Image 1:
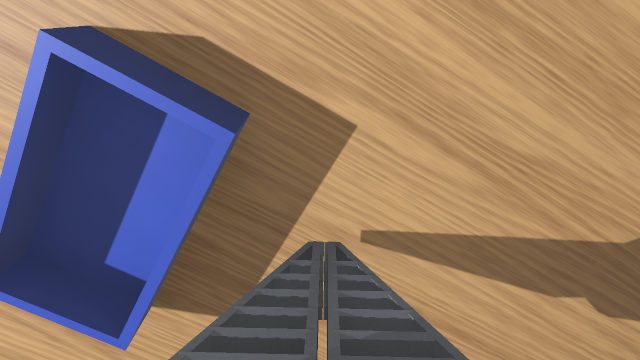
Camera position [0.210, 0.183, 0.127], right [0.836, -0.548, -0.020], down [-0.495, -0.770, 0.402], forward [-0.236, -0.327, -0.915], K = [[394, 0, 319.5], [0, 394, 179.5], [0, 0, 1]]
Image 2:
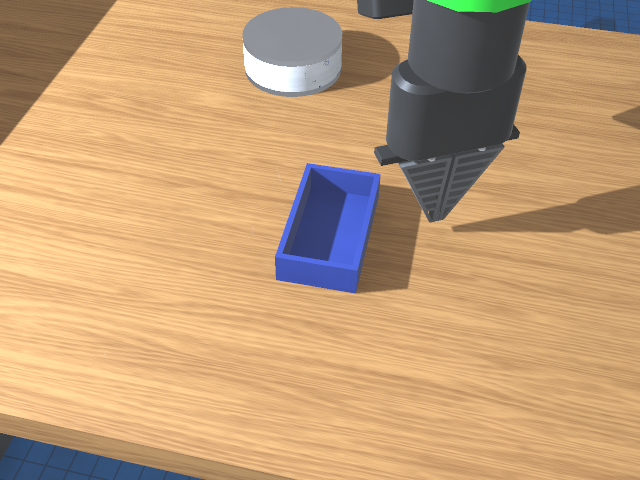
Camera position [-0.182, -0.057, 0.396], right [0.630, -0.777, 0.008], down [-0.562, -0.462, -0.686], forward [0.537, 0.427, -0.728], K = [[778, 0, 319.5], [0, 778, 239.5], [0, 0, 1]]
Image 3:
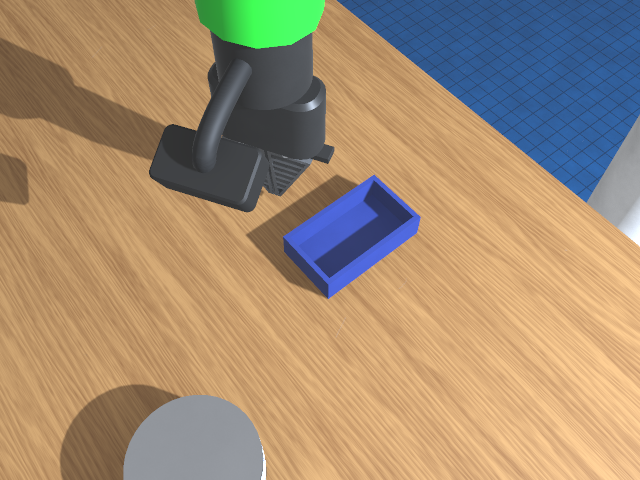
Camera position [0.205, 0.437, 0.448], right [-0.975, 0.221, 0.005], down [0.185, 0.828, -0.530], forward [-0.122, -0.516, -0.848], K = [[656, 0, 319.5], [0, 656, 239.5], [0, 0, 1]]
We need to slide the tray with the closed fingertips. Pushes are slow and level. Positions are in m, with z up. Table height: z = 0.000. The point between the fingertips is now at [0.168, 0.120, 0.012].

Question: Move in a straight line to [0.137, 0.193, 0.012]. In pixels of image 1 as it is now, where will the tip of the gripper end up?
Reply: [108, 122]

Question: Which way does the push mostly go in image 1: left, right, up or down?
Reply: left

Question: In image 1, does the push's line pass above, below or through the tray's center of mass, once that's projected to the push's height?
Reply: Above it

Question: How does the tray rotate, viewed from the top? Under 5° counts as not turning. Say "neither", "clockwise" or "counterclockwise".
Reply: counterclockwise

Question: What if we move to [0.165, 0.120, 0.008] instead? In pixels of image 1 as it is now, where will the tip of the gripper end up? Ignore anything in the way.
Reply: [317, 244]

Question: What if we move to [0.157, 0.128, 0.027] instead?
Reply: [279, 272]

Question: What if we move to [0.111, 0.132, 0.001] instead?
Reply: [185, 275]

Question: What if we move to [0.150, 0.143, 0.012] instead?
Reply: [240, 221]

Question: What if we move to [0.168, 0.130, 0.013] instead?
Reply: [307, 227]

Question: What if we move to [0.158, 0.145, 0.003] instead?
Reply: [262, 194]
